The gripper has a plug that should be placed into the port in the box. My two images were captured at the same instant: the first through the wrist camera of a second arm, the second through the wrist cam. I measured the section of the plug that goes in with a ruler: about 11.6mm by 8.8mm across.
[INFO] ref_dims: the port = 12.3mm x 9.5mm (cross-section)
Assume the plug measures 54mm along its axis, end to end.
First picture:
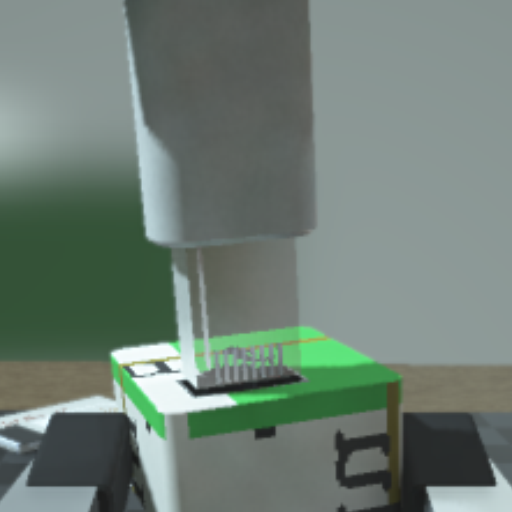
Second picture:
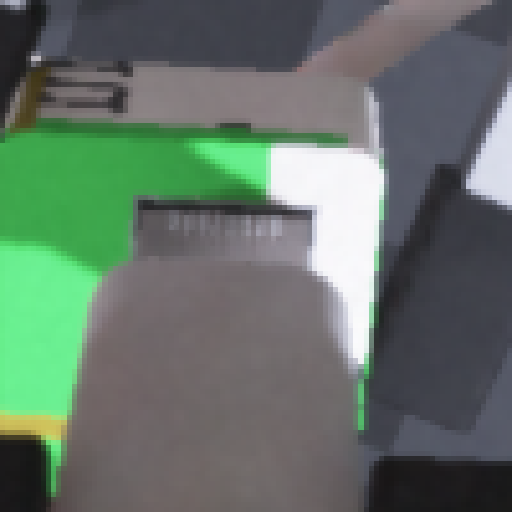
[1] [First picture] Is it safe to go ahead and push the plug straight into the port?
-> Yes. It's lined up and straight, so push it straight in.
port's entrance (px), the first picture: [241, 381]
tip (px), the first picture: [241, 376]
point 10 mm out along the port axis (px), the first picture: [235, 289]
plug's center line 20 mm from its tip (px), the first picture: [228, 186]
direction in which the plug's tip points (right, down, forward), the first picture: [0.06, 0.93, 0.35]
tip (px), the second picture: [222, 256]
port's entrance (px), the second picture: [223, 253]
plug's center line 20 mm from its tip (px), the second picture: [215, 378]
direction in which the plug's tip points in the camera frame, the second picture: [0.03, -0.52, 0.85]
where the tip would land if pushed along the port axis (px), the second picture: [223, 253]
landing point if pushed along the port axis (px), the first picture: [241, 381]
